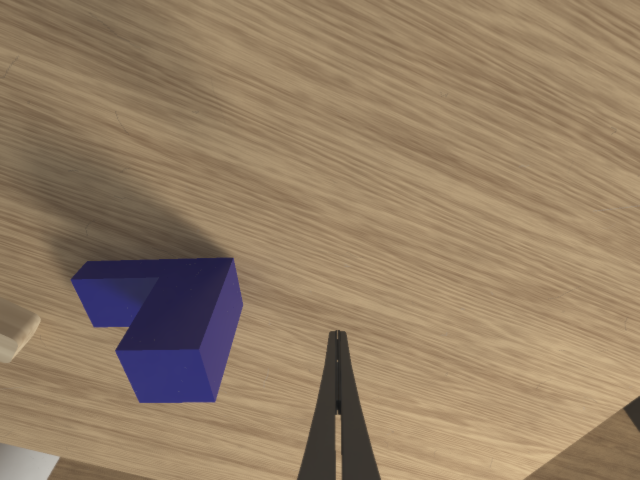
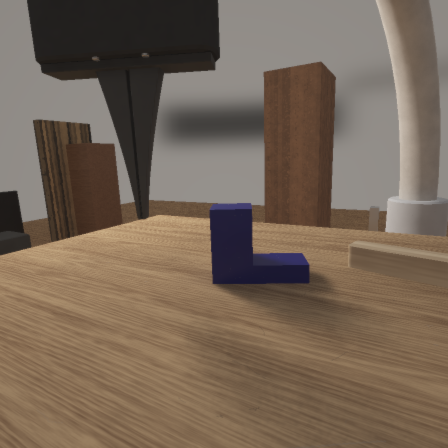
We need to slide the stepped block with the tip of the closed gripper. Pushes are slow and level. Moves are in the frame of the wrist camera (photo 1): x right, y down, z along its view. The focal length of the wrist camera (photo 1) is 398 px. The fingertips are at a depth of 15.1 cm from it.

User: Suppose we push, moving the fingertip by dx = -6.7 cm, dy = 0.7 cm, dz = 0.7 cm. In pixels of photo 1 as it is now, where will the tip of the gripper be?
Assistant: [167, 350]

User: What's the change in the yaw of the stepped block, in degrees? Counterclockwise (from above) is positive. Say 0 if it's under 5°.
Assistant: 7

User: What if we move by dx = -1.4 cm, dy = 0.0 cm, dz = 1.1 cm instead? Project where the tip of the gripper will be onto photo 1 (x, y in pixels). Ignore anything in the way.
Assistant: [301, 331]

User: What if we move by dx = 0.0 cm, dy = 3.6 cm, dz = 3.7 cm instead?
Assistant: [334, 394]

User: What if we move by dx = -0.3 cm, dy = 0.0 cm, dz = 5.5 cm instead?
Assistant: [326, 311]

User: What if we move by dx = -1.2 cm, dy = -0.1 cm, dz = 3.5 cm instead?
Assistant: [307, 316]

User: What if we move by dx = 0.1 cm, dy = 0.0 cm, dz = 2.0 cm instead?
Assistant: [337, 325]

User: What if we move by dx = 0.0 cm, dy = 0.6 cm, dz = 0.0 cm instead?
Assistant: [337, 353]

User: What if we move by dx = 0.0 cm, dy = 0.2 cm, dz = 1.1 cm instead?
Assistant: [336, 335]
